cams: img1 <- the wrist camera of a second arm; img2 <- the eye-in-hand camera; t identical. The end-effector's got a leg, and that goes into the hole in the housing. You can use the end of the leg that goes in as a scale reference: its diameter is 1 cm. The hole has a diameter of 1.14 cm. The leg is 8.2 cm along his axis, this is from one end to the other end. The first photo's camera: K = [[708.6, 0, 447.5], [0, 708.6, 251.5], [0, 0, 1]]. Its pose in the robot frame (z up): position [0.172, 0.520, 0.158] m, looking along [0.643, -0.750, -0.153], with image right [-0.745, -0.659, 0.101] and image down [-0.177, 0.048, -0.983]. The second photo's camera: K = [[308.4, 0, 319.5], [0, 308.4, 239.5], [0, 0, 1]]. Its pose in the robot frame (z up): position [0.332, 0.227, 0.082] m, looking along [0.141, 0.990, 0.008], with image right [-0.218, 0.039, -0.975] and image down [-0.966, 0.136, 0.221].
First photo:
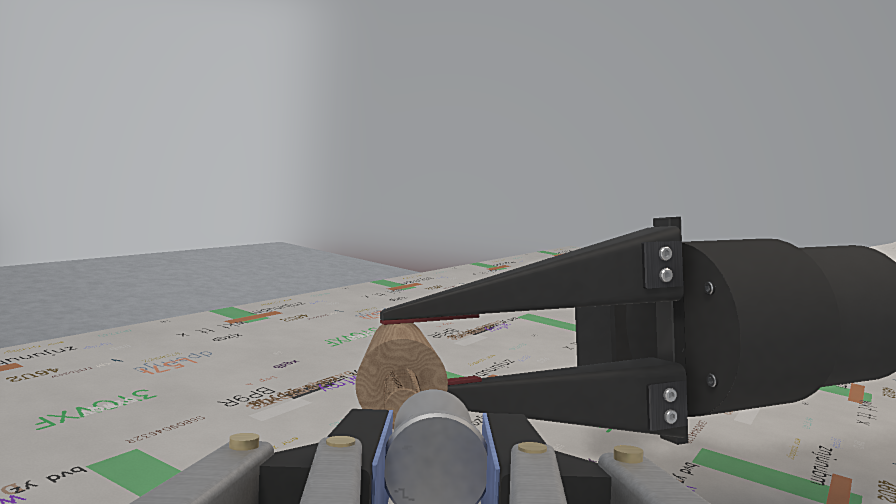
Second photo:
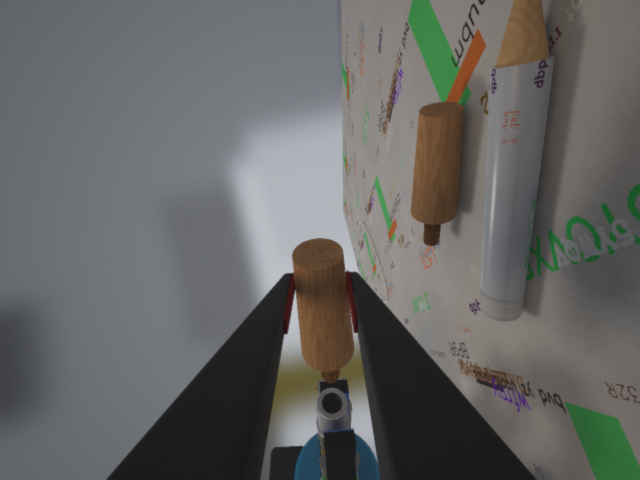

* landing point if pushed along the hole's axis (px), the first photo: (402, 428)
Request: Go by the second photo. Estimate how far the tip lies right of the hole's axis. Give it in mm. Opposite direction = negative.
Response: 0
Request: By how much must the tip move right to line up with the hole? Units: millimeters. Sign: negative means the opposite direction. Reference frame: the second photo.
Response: 0
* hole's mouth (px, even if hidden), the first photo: (432, 427)
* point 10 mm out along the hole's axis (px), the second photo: (331, 394)
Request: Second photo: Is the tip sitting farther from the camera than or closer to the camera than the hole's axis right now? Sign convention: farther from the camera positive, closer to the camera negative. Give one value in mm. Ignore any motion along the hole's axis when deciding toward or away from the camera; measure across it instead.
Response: 7
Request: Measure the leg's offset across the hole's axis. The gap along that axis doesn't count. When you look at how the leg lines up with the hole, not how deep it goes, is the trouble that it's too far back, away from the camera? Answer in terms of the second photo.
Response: Yes
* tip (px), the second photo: (330, 374)
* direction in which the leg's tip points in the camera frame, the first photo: [0.09, 0.06, -0.99]
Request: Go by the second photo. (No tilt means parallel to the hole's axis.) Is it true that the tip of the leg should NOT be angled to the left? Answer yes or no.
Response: no
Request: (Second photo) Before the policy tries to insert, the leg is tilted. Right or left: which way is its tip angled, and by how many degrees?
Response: Right, 2 degrees
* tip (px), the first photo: (404, 408)
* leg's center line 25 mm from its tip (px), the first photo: (401, 383)
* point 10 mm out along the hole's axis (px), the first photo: (431, 416)
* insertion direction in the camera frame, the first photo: [0.05, 0.02, -1.00]
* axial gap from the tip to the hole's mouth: 18 mm
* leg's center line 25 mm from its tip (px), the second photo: (327, 345)
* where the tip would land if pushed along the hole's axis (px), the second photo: (331, 390)
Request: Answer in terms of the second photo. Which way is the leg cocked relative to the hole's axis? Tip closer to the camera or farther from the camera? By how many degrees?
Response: 2° closer
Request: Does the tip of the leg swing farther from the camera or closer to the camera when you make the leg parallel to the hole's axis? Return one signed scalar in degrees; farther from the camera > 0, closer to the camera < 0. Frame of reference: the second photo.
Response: 2
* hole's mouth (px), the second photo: (332, 402)
